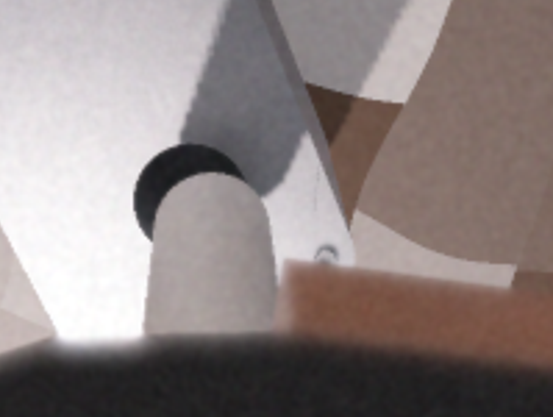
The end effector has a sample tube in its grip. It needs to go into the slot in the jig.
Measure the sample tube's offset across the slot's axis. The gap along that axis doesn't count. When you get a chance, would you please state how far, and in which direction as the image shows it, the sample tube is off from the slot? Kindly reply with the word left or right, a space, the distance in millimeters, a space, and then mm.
right 4 mm
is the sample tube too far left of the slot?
no
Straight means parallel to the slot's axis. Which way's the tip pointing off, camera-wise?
Away from the camera.
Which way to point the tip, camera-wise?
Toward the camera.
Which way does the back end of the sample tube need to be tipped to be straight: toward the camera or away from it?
The back end needs to be tipped away from the camera.
